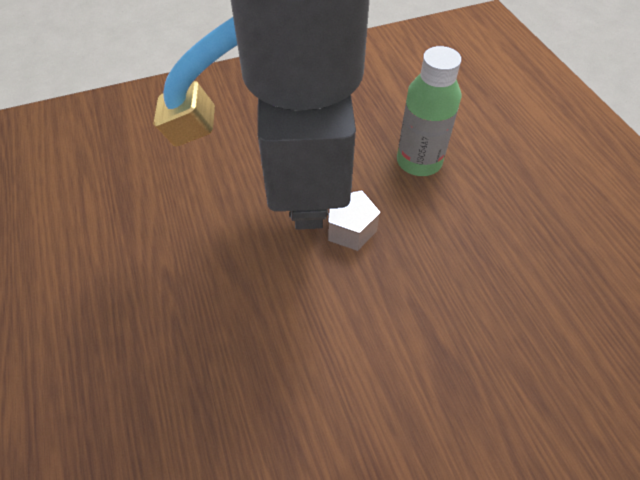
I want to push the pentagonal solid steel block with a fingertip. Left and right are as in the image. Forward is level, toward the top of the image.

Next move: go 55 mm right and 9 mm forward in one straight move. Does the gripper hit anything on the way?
Yes.
